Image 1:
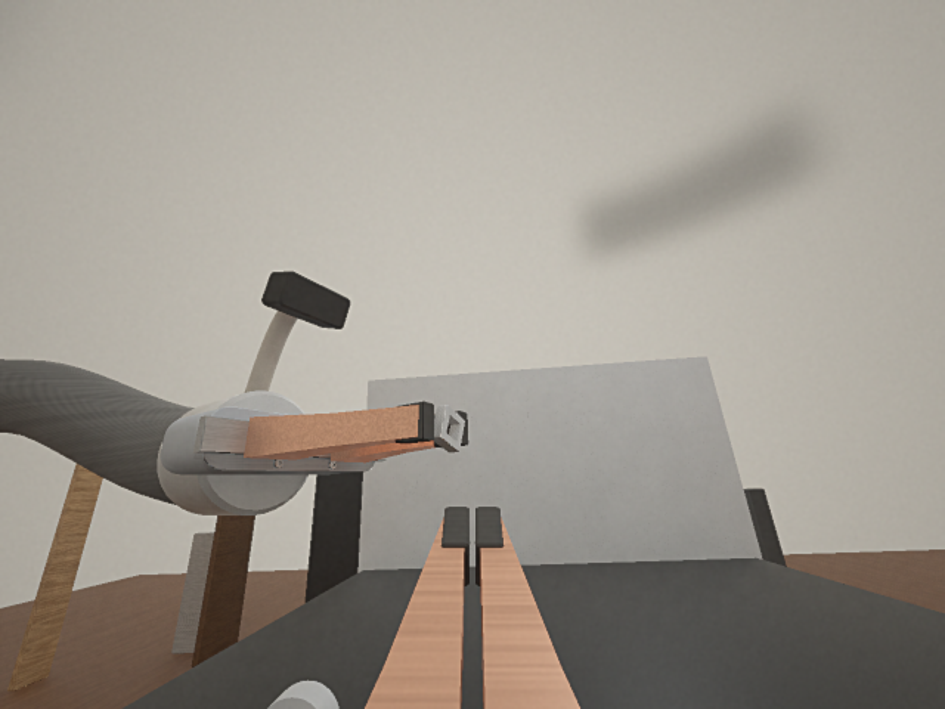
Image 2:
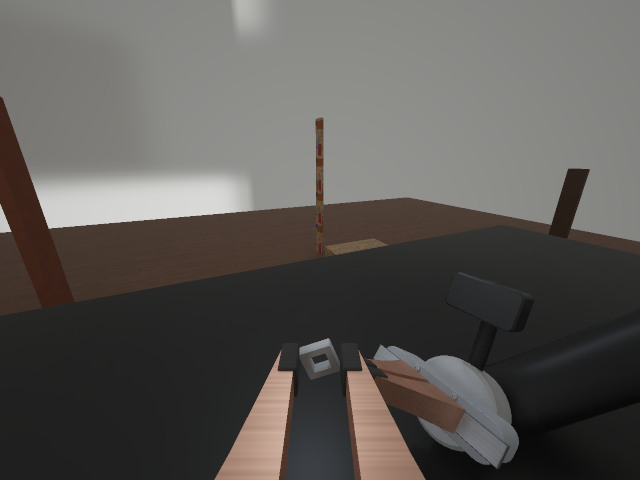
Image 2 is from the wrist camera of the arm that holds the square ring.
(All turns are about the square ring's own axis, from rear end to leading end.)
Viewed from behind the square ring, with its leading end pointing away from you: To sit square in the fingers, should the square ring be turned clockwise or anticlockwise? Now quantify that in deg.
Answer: Clockwise, 21 degrees

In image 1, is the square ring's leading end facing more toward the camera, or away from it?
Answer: Toward

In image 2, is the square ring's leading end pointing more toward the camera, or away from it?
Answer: Away
